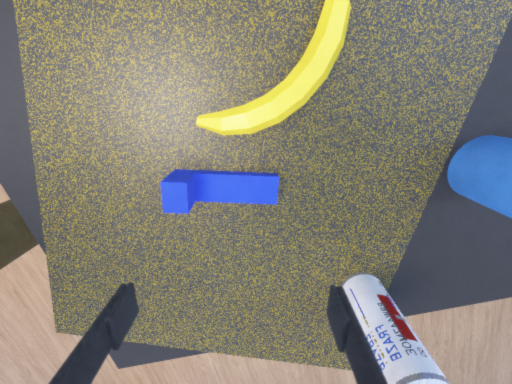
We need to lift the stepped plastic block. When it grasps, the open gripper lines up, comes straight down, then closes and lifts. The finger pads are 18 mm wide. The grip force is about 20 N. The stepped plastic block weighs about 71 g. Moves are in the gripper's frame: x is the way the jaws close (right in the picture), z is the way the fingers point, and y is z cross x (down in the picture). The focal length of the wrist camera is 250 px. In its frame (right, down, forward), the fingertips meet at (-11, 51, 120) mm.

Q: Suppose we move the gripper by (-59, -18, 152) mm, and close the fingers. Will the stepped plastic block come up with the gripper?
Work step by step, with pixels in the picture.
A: Open fingertips: (142, 173) and (232, 174)
Their height above the table: 24 mm
Way in: clear.
The fingers overlap it by 23 mm from their tips.
Width at the pads: 24 mm
Once gripped, the pads press on it head-on.
Weight: about 71 g
Center of mass: (211, 188), 34 mm horizontally from the middle of where it's gripped
The pads can hold that.
Answer: Yes.

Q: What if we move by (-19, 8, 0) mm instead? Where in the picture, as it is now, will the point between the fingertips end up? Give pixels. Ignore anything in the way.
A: (195, 310)

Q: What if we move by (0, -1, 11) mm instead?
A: (234, 279)

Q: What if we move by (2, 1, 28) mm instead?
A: (240, 264)

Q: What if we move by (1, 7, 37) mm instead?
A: (239, 263)
